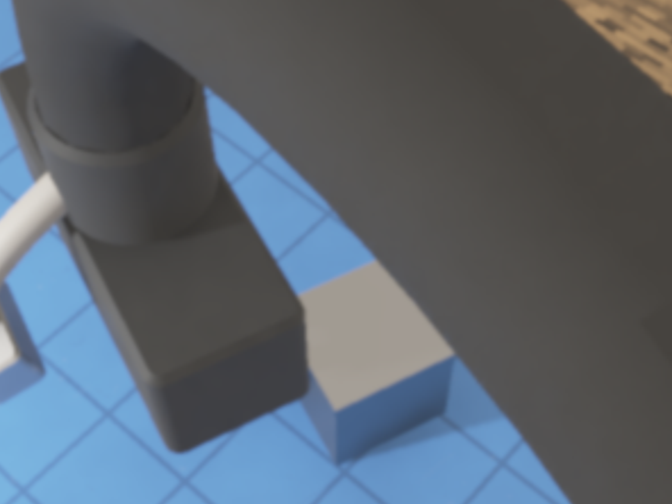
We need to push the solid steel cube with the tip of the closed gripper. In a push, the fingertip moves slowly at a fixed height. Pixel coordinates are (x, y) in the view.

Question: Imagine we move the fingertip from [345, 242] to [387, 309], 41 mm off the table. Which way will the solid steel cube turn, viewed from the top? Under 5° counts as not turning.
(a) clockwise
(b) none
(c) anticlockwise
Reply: a
